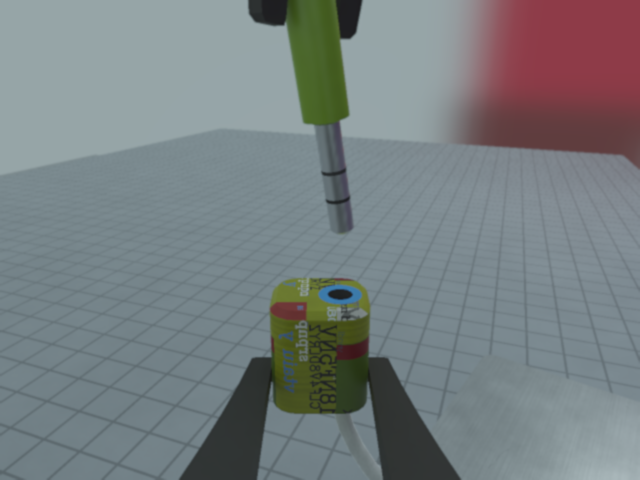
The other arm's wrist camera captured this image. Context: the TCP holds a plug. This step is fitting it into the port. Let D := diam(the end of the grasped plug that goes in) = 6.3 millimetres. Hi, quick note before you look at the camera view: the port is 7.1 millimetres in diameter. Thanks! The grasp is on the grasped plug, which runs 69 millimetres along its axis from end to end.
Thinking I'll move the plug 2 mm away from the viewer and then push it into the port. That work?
No. Swing the plug's rear end 8° to the right and 7° away from the viewer, pivoting on its leading end. Then make that move, and slide it straight in.

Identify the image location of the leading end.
(342, 230)

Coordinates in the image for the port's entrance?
(340, 294)

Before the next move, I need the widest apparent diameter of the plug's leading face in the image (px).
17 px

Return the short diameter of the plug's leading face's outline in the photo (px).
7 px

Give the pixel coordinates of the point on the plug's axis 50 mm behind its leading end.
(312, 27)

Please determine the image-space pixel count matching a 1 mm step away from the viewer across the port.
1.6

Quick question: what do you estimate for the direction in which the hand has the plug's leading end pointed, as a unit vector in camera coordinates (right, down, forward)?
[0.15, 0.89, 0.44]

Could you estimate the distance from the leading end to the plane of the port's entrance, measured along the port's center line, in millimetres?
19 mm

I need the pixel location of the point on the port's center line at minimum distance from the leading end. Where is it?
(341, 228)

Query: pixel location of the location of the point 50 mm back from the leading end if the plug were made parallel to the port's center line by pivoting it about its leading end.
(346, 25)

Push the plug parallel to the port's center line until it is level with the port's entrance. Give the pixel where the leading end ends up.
(341, 297)

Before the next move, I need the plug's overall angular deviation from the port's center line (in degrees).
11°
